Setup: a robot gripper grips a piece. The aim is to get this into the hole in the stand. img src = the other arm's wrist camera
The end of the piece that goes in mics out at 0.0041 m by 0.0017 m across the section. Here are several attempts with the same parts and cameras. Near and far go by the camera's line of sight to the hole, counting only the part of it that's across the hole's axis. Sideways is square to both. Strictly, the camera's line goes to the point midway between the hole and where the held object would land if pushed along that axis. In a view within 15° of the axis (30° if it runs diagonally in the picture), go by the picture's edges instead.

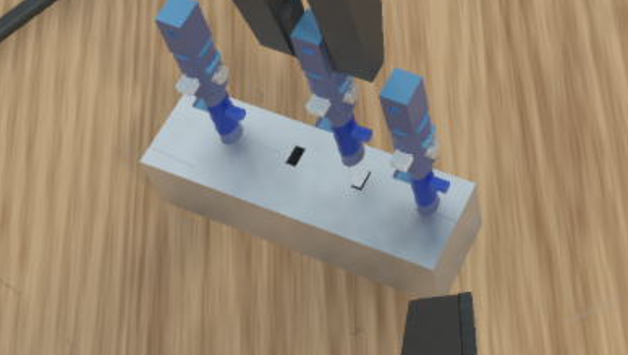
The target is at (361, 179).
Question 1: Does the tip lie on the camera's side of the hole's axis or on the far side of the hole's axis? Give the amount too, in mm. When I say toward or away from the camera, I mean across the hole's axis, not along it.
0 mm

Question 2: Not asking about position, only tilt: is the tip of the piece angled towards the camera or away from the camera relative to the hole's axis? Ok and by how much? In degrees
0.0 degrees

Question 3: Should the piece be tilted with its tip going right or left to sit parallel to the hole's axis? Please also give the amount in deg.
0.0 degrees

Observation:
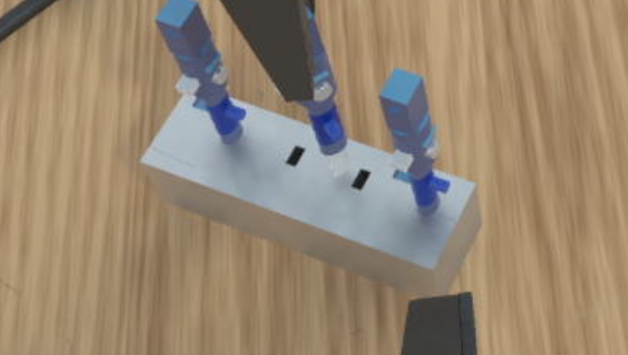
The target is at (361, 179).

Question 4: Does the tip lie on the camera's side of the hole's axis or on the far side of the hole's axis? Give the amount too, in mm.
2 mm to the far side

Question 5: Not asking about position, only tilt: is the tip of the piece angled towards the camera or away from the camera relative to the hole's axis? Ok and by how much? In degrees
0.0 degrees

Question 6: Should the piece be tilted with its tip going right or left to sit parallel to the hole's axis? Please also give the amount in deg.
0.0 degrees

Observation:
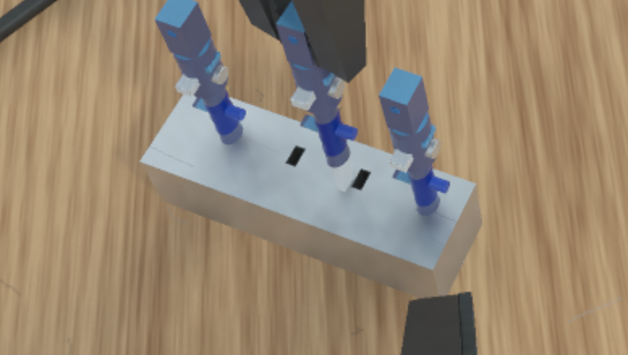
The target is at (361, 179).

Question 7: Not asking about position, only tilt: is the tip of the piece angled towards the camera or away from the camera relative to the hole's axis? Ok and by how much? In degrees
3.5 degrees towards

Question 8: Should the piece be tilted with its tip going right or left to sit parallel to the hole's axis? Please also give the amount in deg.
1.6 degrees right

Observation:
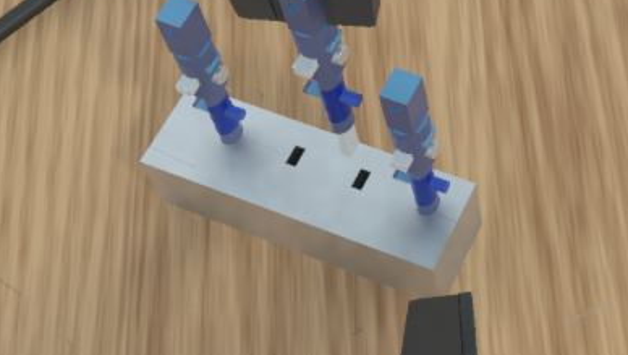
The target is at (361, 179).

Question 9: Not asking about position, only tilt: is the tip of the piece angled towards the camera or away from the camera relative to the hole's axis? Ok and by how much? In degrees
0.4 degrees towards

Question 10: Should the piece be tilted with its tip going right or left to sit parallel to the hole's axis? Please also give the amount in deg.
0.2 degrees right

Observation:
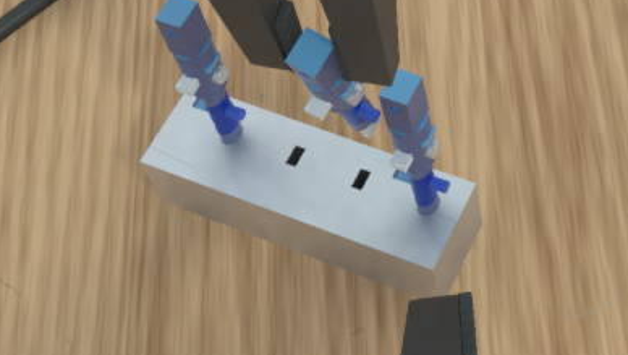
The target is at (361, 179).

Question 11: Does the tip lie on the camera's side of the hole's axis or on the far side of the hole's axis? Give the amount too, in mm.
2 mm to the camera's side

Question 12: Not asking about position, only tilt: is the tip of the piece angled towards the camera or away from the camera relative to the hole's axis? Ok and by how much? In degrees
17.7 degrees away

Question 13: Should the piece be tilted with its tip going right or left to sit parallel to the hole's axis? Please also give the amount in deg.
6.6 degrees left

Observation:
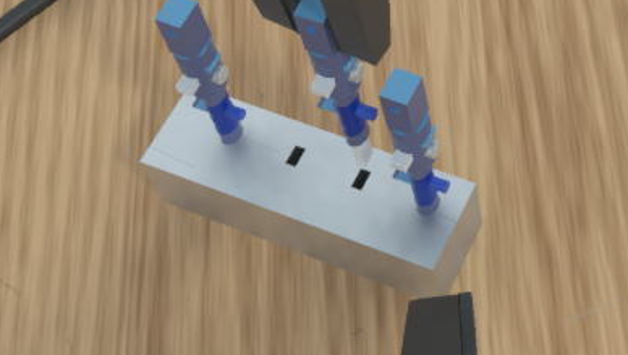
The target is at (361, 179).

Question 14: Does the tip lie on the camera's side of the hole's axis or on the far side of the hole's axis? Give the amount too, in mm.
2 mm to the camera's side

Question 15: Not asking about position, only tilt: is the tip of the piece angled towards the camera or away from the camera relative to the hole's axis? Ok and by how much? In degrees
1.7 degrees away

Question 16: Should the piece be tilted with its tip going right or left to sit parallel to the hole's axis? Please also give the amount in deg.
0.5 degrees left

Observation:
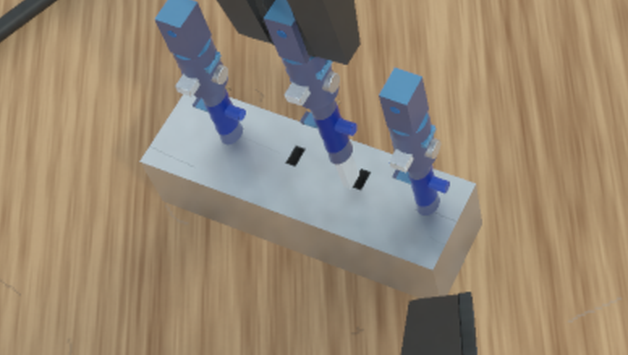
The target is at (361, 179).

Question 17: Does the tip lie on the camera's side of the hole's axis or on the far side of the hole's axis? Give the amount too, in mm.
1 mm to the camera's side

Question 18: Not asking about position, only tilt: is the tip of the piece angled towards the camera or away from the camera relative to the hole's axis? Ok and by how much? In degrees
5.2 degrees towards

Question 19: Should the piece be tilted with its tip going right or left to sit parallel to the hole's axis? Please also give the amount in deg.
1.6 degrees left

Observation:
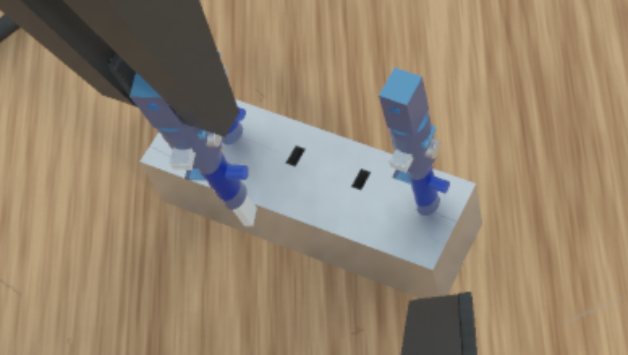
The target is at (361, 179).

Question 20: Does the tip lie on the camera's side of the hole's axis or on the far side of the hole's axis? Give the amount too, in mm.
7 mm to the camera's side

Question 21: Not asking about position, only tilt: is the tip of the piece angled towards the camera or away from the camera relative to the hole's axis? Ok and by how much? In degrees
2.1 degrees away

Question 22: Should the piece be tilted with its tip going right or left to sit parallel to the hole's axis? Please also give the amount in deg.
4.9 degrees left
